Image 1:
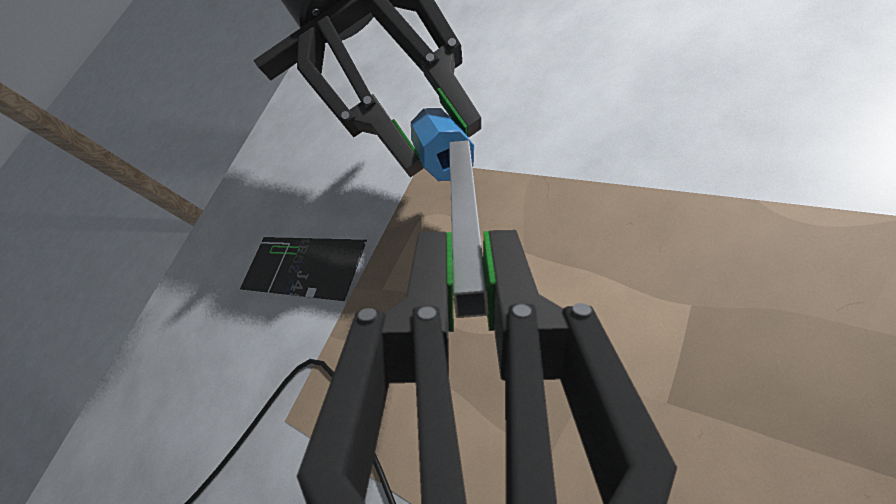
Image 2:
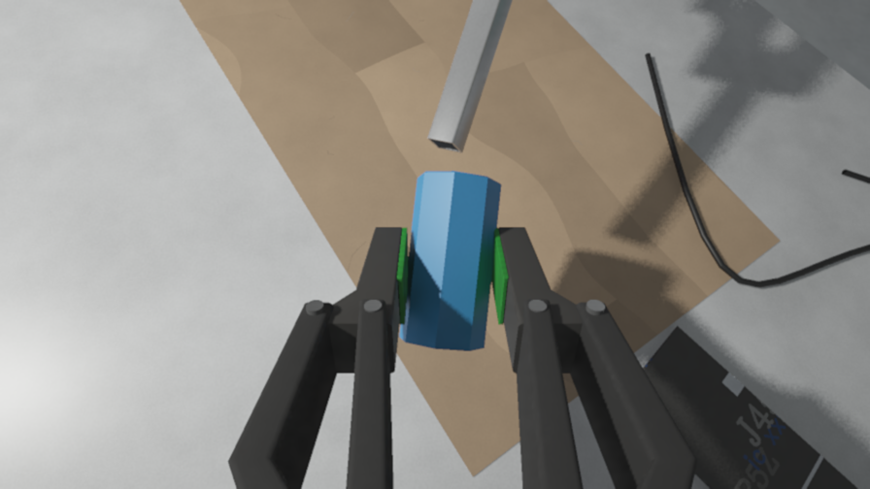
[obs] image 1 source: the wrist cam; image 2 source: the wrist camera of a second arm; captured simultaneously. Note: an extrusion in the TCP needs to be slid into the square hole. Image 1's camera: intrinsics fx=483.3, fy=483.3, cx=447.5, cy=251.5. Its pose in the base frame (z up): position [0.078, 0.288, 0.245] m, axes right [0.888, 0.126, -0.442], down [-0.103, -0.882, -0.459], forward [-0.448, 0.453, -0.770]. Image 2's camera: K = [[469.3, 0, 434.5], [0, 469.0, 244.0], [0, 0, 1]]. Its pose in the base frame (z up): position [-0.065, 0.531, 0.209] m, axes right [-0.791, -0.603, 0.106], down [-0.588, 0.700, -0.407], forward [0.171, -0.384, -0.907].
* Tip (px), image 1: (459, 150)
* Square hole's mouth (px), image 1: (448, 158)
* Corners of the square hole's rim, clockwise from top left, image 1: (436, 154), (454, 145), (461, 163), (443, 171)
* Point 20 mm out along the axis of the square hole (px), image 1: (456, 170)
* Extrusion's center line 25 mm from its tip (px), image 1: (461, 171)
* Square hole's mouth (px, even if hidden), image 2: (460, 180)
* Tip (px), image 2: (445, 145)
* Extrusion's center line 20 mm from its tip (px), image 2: (463, 90)
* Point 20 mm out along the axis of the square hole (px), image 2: (466, 124)
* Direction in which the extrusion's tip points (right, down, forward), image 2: [-0.31, 0.95, -0.04]
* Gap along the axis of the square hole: 10.6 mm
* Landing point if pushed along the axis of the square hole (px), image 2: (441, 176)
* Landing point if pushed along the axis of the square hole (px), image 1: (455, 144)
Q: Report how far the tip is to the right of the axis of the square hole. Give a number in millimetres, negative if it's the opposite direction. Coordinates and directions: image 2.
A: -6.7
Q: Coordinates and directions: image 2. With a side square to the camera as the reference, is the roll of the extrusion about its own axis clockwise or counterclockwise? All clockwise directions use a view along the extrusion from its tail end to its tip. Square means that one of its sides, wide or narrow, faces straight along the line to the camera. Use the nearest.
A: Clockwise
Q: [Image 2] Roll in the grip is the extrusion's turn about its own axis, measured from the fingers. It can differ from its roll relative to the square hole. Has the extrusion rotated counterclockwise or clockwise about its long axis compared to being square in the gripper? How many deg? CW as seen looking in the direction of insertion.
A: 4.1° counterclockwise
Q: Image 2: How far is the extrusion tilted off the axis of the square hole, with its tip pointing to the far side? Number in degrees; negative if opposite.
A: 0.0
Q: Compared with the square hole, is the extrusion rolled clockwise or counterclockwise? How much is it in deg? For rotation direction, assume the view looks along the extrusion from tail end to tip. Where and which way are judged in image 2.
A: 15.3° clockwise
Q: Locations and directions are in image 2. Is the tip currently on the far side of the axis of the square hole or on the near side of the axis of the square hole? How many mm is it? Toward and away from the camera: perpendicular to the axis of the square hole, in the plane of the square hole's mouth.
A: 4.5 mm to the near side
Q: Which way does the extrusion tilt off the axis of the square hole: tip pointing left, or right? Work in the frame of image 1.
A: Right
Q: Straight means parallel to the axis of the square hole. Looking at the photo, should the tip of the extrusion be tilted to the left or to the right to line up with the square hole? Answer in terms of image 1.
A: To the left.
